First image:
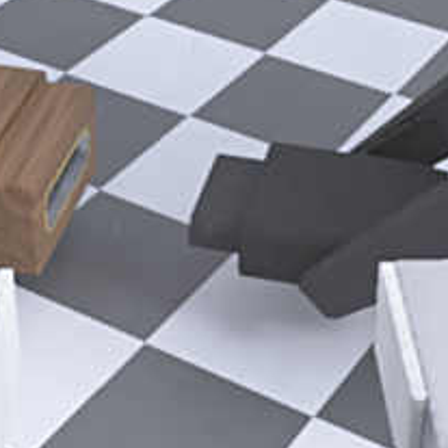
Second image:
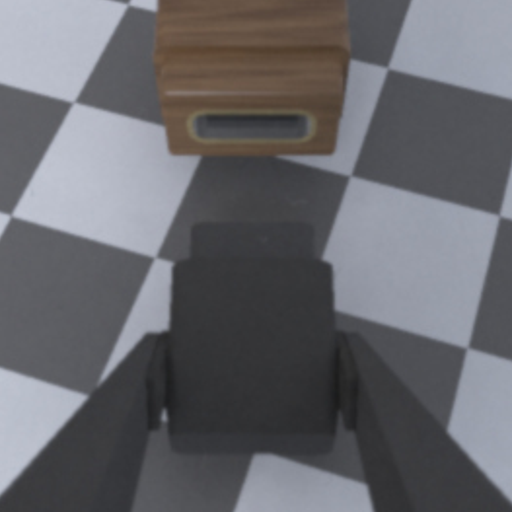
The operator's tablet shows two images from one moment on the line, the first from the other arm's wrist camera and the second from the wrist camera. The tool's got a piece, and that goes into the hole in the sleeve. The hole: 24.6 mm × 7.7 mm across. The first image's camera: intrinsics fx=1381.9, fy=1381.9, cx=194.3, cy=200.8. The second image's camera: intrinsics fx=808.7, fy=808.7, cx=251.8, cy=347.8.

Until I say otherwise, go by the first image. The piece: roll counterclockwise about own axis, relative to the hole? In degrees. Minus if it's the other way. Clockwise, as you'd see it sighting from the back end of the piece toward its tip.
0

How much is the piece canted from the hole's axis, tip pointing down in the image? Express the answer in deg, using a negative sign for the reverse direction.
0

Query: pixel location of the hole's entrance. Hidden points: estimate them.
(68, 178)

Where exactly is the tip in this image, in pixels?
(203, 198)

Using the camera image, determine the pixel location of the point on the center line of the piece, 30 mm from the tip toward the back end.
(365, 223)

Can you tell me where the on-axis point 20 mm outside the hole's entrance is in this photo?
(170, 194)

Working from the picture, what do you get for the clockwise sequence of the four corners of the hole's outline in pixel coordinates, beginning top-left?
(87, 127), (88, 160), (47, 232), (45, 198)

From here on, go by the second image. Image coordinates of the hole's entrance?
(251, 126)

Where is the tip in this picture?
(252, 231)

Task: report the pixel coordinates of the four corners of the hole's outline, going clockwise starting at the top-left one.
(191, 114), (311, 114), (309, 139), (194, 139)

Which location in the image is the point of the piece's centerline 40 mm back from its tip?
(252, 425)

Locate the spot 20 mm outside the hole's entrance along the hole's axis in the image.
(251, 205)

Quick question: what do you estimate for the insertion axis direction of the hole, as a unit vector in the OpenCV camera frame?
[0.00, -0.90, 0.43]

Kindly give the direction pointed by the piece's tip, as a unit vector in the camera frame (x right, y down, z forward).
[0.00, -0.90, 0.43]

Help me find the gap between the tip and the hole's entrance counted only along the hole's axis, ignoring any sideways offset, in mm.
26.2 mm

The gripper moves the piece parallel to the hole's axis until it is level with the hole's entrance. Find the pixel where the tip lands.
(252, 126)

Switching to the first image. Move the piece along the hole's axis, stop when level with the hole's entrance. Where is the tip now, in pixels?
(68, 177)
